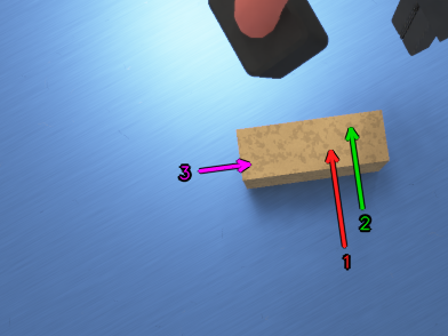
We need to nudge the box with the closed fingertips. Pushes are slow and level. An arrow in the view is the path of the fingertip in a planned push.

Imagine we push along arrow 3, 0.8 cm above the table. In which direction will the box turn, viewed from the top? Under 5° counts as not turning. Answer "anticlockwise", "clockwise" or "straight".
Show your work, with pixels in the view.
The push goes from (200, 171) to (248, 164).
In the view, it goes mostly right.
The center of mass is at (311, 151). Projected to the push's height, it's at (310, 155).
The push's line passes through the center of mass.
Pushing right, through the center of mass, slides it with almost no turn.
Answer: straight
